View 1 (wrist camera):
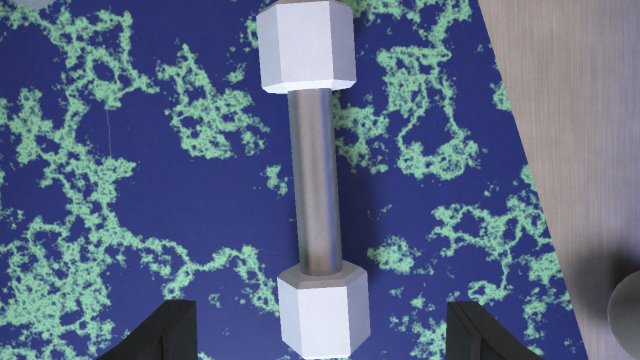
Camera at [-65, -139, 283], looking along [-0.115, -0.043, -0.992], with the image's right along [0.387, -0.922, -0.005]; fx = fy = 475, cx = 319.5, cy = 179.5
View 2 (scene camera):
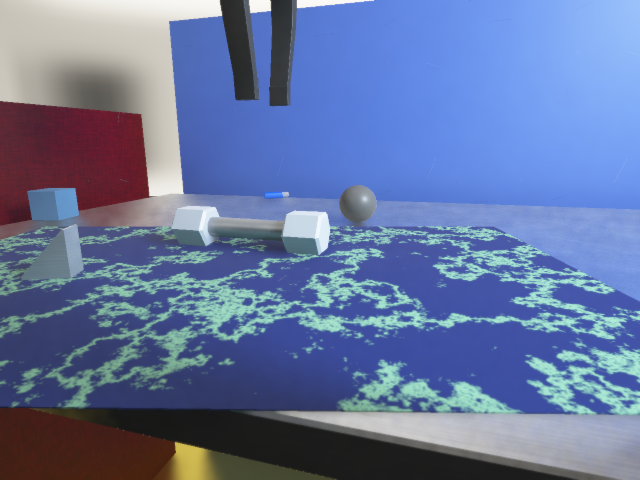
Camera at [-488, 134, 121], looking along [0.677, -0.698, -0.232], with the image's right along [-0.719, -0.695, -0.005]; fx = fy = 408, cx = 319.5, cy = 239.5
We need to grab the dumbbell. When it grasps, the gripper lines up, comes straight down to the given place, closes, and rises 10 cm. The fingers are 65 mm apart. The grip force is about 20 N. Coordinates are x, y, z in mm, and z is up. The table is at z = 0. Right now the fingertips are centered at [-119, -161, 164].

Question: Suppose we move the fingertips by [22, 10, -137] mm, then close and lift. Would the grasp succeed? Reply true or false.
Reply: false
